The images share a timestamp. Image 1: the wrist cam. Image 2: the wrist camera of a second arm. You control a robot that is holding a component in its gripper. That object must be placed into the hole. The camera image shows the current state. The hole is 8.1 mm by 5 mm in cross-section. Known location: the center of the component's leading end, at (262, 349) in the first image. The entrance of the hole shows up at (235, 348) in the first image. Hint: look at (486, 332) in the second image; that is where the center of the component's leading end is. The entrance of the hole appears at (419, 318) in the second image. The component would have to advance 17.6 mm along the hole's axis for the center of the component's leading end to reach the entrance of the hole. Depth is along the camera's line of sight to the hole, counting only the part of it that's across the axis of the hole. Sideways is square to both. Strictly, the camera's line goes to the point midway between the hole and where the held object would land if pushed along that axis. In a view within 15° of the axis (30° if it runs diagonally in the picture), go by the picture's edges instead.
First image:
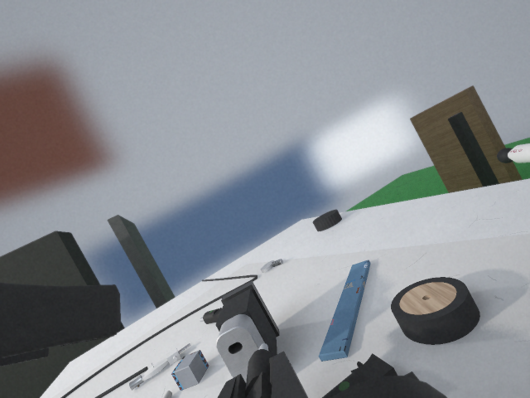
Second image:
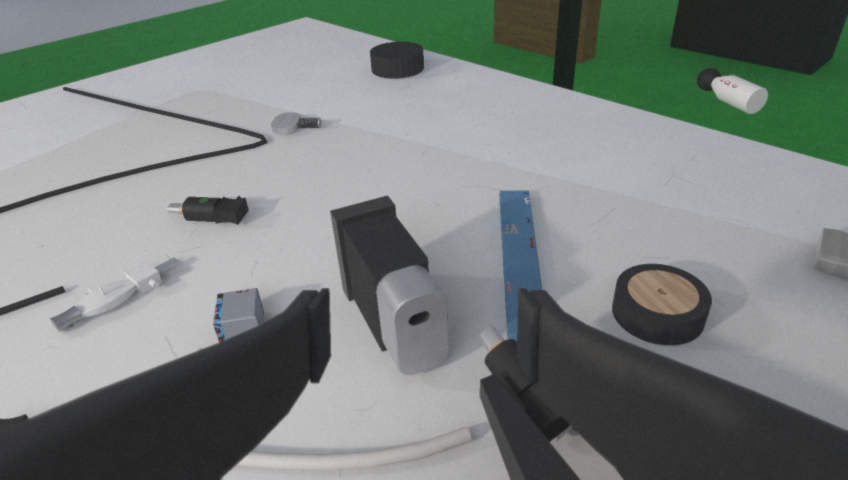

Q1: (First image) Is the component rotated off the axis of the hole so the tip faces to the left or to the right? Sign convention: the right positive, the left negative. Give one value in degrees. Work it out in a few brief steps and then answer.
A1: Tip at (262, 349)
30 mm back along its center line: (261, 391)
If it were straight, that would be at (261, 388)
The difference has a component of 0.7 px to the right
At about 2.41 px/mm, that's 0.7 / 2.41 = 0.3 mm
Its back end leans asin(0.3 / 30) = 1° that way, so its tip points to the left
So: -1
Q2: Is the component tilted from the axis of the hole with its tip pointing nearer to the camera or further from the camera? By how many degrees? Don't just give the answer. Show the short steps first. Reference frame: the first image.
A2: Tip at (262, 349)
30 mm back along its center line: (261, 391)
If it were straight, that would be at (261, 388)
The difference has a component of 2.4 px further from the camera
At about 2.36 px/mm, that's 2.4 / 2.36 = 1.0 mm
Its back end leans asin(1.0 / 30) = 2° that way, so its tip points nearer to the camera
So: Nearer, 2°
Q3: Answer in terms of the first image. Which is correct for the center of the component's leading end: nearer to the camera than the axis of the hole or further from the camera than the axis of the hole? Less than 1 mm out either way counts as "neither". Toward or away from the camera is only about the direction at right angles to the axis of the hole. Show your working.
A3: The first image: tip at (262, 349), hole at (235, 348)
The second image: tip at (486, 332), hole at (419, 318)
Let g be the gap along the axis, d the offset away from the first image's camera, and s the offset to the right in the first image
s ≈ 14.9 mm
In the first image it looks -2.0 mm out along the axis: 0.49 g + 0.87 d - 0.07 s = -2.0
In the second image it looks 17.2 mm out along the axis: 0.73 g + 0.38 d + 0.57 s = 17.2
Solving: g = 17.7 mm, d = -11.1 mm
So: Nearer
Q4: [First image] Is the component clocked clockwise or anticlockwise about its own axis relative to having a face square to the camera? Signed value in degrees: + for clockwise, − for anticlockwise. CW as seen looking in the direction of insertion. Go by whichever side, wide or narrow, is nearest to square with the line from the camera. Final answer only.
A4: 29
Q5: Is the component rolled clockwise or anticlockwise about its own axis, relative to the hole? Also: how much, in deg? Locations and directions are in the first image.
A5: Anticlockwise, 31°
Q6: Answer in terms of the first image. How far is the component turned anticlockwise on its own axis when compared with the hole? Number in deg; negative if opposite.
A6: 31
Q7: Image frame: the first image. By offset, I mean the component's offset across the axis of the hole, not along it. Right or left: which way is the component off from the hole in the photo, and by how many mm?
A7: Right, 14.9 mm
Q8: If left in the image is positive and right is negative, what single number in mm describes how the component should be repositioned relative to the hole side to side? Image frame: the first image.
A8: +14.9 mm
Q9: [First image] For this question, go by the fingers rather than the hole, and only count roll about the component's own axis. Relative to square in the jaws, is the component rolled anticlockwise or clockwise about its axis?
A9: Anticlockwise
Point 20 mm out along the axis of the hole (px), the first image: (231, 369)
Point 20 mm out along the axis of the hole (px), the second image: (442, 354)
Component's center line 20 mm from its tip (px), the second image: (515, 372)
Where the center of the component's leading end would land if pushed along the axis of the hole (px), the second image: (463, 302)
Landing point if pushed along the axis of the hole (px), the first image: (263, 332)
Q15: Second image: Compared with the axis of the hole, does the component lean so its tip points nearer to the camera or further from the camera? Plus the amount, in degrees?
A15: Nearer, 1°
